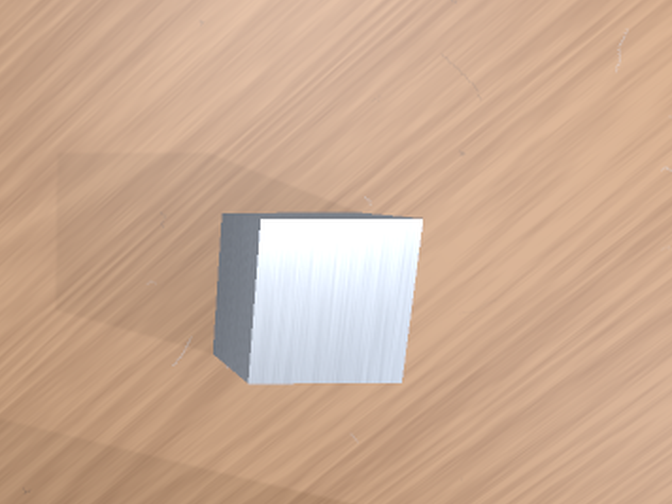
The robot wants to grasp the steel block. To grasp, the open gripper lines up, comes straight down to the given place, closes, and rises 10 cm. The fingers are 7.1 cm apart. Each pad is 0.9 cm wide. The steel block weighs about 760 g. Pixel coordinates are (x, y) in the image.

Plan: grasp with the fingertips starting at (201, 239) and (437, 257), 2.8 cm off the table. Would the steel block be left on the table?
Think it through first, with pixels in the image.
Way in: clear.
The fingers overlap it by 2.0 cm from their tips.
Width at the pads: 4.5 cm
Once gripped, the pads press on it head-on.
Weight: about 760 g
Center of mass: (306, 293), 1.4 cm horizontally from the middle of where it's gripped
The pads can hold that.
Answer: No
